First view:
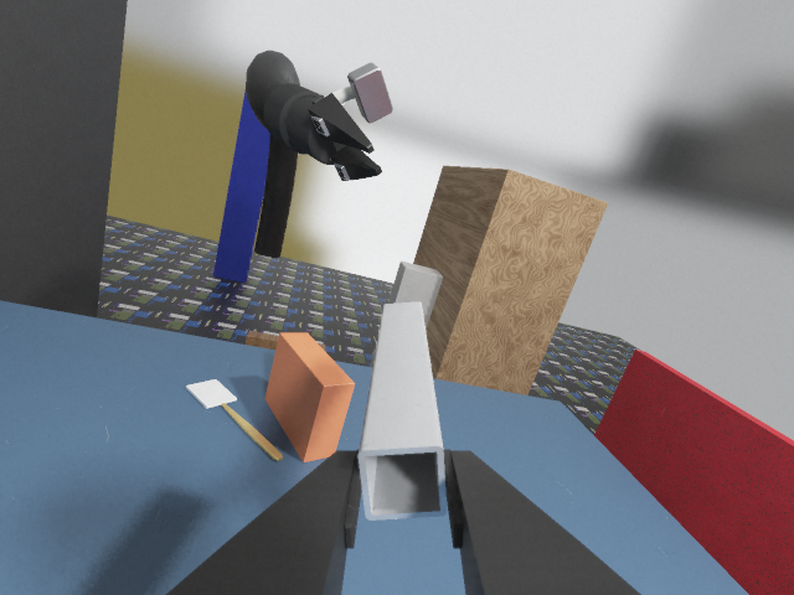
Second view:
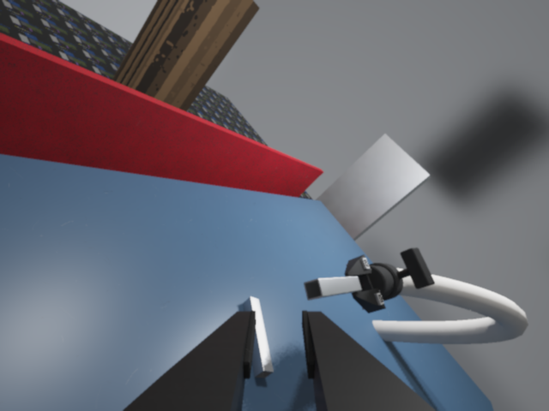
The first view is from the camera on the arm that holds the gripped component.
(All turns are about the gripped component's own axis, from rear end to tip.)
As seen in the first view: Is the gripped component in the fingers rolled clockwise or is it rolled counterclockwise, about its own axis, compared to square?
Counterclockwise
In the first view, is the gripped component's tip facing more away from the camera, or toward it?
Away
